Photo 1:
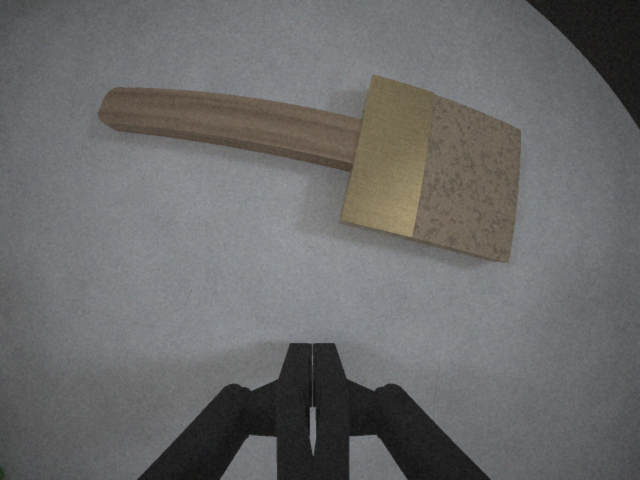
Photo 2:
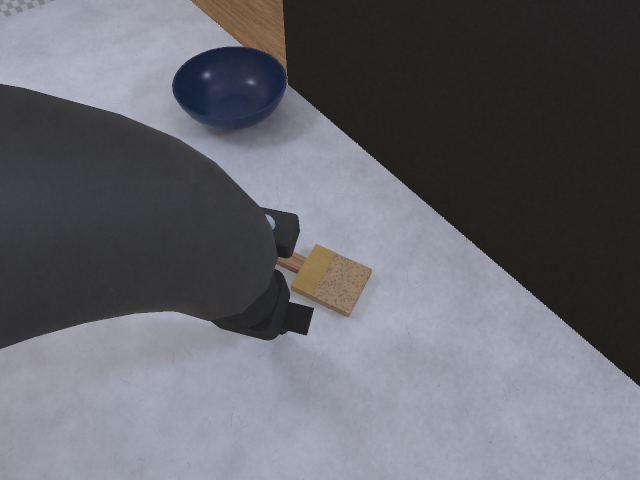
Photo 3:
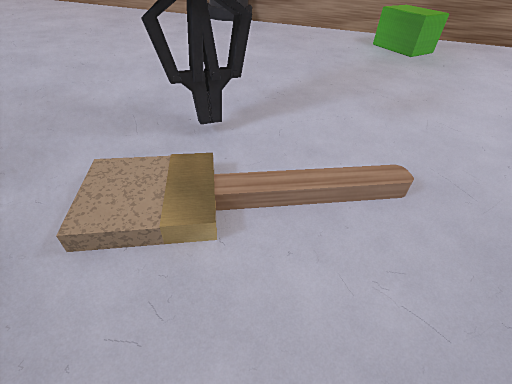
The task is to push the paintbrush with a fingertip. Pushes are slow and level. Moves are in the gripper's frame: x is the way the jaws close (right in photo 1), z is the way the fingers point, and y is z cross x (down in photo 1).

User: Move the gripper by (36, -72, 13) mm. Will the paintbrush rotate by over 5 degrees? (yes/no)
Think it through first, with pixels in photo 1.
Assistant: The push goes from (312, 356) to (406, 161).
In photo 1, it goes mostly up.
The center of mass is at (359, 146).
The push's line passes right of the center of mass.
Pushing up, right of the center of mass, turns it counterclockwise.
Answer: yes
